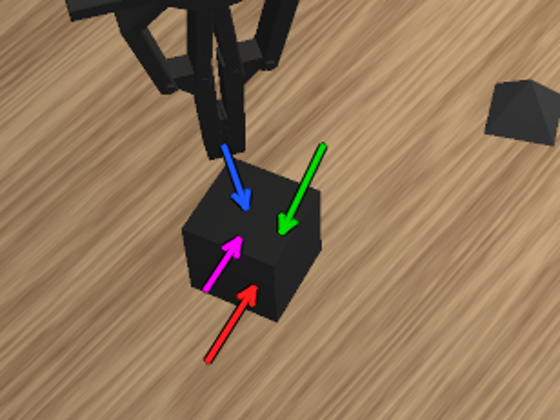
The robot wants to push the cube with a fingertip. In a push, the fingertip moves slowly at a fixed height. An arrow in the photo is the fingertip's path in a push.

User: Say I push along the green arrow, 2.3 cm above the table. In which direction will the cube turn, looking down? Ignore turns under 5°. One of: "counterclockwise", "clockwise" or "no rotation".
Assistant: clockwise
